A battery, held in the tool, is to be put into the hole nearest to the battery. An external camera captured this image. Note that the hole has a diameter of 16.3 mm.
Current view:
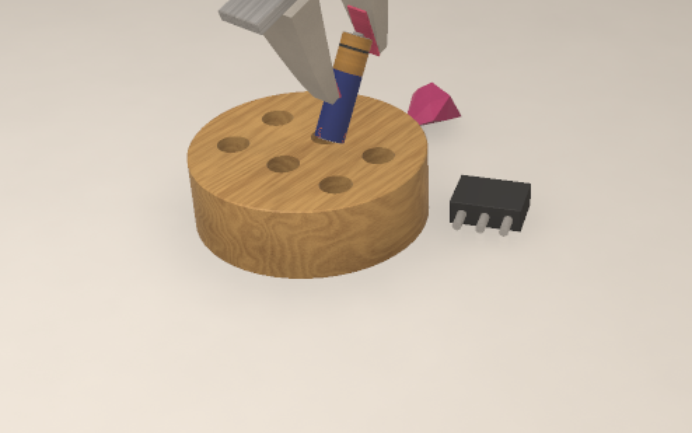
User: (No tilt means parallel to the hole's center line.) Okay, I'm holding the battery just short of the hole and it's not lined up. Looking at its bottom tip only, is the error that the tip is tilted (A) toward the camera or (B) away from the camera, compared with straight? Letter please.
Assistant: A

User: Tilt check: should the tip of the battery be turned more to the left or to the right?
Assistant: right

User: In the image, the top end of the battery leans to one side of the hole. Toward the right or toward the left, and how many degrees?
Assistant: Toward the right, 19°

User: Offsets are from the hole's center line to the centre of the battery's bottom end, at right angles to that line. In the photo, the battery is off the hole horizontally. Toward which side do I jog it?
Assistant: The right side
